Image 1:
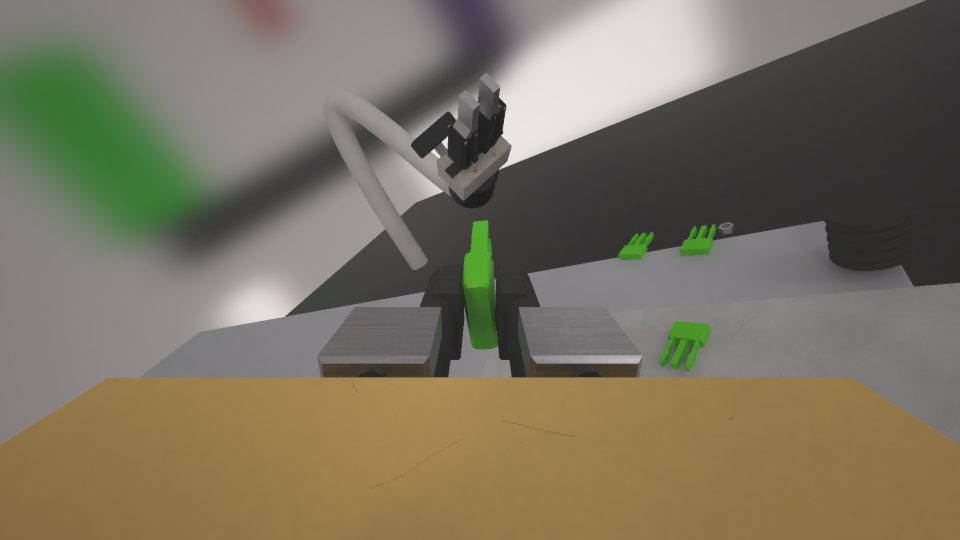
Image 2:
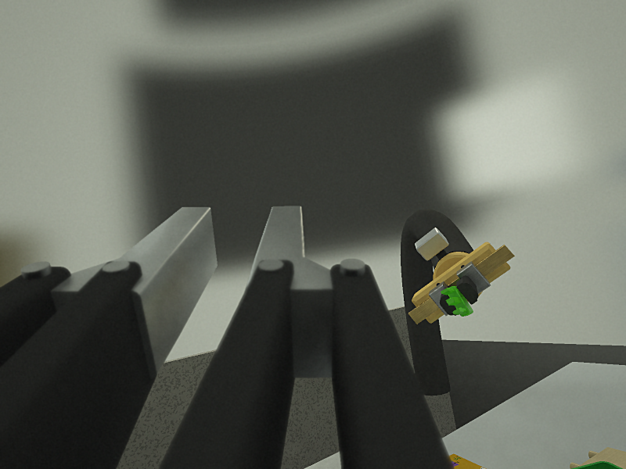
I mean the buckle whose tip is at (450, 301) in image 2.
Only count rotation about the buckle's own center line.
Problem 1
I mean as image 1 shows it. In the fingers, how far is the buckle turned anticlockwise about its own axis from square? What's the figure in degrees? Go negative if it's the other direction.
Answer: 7
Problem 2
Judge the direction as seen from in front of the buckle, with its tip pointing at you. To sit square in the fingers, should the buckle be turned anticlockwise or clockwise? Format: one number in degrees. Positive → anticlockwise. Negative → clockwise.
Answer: 7
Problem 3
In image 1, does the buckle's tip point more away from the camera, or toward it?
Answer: Away
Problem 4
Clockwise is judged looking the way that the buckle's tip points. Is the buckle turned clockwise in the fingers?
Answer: No
